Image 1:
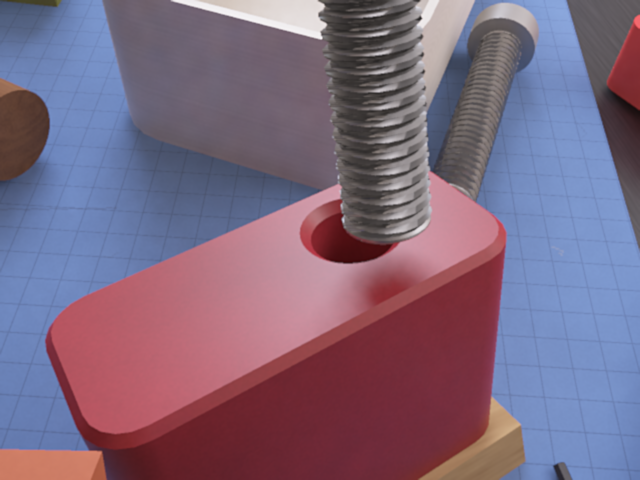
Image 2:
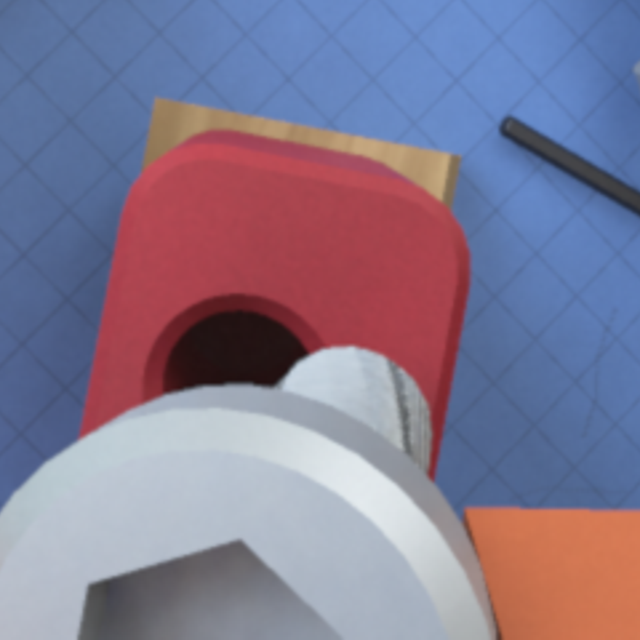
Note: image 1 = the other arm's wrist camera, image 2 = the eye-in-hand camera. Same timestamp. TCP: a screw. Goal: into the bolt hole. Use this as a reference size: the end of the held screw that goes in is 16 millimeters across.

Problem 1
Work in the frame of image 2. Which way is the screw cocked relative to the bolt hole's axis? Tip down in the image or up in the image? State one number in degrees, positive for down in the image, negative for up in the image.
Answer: 4
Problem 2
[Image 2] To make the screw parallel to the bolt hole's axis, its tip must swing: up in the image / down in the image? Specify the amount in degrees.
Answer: Up, 4°
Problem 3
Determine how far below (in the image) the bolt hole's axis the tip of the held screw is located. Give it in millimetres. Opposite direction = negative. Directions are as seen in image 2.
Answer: 1
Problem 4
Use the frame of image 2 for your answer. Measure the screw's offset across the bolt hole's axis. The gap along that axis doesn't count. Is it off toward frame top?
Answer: No
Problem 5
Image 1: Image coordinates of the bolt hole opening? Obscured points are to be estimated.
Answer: (352, 228)
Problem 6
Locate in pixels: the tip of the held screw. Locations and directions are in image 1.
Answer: (387, 222)
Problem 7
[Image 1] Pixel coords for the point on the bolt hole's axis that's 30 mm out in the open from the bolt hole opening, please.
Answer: (339, 90)
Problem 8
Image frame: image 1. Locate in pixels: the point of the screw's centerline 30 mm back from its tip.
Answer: (373, 55)
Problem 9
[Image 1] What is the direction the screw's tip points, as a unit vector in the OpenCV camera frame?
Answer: [0.12, 0.84, 0.52]
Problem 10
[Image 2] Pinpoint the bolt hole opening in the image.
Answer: (239, 391)
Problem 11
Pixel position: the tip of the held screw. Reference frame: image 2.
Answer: (351, 425)
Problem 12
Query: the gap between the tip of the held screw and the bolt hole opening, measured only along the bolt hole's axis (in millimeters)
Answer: 8 mm
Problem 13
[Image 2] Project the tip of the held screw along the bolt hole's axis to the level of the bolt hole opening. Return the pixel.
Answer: (346, 408)
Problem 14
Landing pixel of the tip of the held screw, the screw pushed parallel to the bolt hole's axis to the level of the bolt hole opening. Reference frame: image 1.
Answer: (388, 257)
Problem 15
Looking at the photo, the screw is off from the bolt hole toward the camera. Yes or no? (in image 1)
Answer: Yes
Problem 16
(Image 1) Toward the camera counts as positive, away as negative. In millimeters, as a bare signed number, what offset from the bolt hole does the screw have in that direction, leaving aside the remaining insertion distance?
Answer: 9
